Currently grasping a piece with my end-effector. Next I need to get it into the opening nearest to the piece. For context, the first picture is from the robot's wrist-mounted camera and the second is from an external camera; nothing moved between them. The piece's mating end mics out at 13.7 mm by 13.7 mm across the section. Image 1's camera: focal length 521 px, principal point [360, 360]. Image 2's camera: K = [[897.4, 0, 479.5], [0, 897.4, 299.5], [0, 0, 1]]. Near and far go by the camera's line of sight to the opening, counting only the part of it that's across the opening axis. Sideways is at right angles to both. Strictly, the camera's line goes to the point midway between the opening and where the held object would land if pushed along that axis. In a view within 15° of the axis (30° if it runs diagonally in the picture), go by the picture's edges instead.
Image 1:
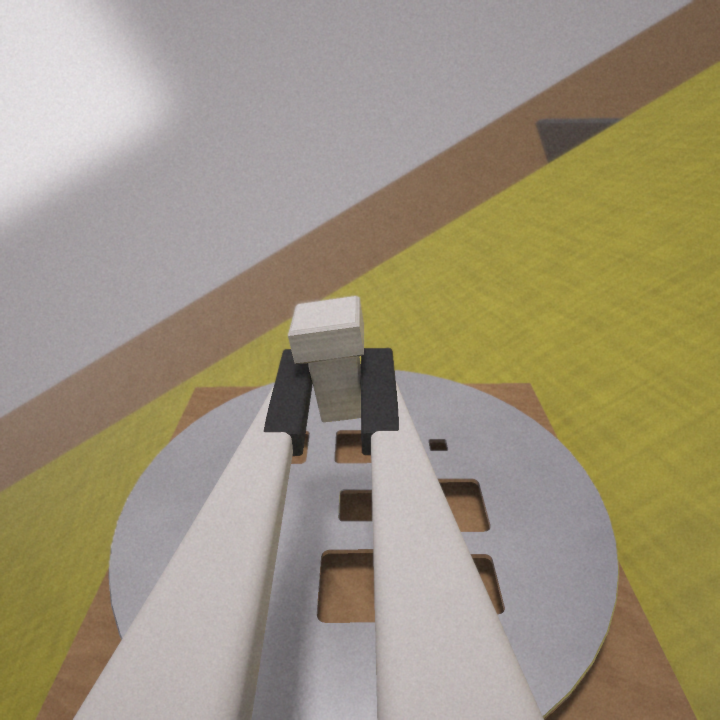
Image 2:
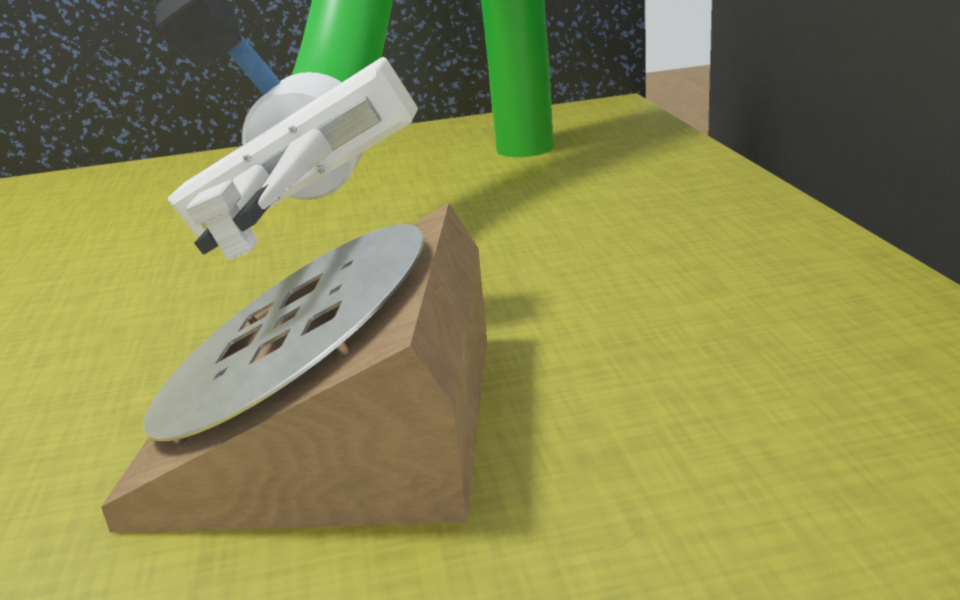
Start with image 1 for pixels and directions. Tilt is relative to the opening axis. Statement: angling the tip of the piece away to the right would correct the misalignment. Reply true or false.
false

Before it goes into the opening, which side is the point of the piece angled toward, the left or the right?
It's angled toward the right.

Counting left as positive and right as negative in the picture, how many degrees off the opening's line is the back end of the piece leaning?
8°

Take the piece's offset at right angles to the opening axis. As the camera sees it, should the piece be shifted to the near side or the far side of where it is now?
the near side

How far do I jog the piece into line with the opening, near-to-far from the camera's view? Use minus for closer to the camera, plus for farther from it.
-2 mm

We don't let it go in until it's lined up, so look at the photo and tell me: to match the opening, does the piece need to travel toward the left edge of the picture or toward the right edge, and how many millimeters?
Toward the right edge, 4 mm

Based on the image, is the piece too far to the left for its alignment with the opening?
Yes

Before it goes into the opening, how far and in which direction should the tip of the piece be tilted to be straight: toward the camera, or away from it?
2° away from the camera

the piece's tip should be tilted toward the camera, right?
no

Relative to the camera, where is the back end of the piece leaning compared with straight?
Away from the camera
